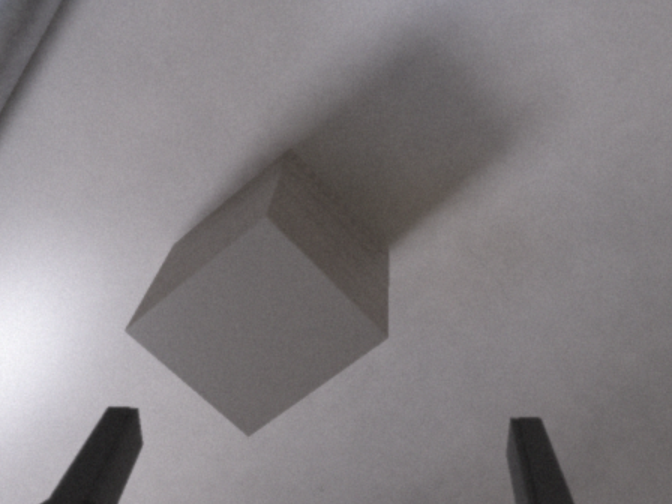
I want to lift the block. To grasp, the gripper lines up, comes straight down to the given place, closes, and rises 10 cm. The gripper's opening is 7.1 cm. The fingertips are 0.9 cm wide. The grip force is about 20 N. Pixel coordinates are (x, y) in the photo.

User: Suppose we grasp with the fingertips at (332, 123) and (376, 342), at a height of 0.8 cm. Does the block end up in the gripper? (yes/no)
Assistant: no
